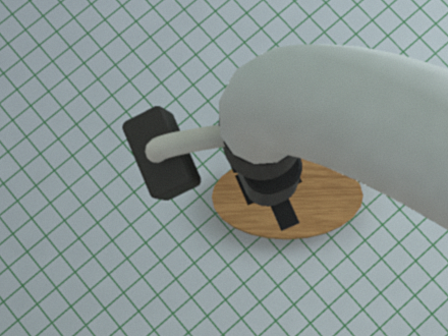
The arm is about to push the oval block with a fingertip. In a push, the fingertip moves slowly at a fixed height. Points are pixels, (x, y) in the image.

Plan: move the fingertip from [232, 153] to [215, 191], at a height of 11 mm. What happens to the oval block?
It slides, and turns counterclockwise by about 15° (seen from above).

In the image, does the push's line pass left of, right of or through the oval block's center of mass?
Left of it

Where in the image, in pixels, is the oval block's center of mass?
[286, 197]

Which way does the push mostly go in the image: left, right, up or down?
down
